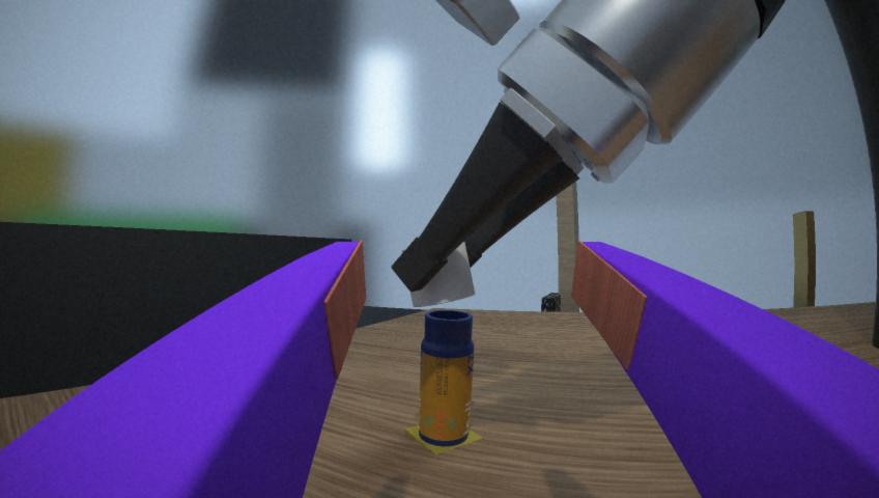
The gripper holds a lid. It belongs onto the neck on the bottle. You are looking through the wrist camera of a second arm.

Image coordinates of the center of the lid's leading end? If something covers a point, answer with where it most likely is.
(444, 300)
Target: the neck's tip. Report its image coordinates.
(449, 314)
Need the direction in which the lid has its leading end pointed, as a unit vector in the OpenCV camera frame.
[0.20, 0.98, -0.06]
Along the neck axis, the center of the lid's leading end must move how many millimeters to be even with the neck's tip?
12.6 mm
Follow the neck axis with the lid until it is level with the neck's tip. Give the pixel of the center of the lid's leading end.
(443, 326)
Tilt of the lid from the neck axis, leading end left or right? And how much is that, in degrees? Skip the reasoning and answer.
13.9° right
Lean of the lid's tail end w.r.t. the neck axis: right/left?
Left
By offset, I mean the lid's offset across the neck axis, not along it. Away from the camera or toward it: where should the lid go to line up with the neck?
Away from it
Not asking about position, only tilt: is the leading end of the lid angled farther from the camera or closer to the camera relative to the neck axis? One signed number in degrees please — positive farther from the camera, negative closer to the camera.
-6.1
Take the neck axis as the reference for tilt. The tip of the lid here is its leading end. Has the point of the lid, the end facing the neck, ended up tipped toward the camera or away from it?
Toward the camera
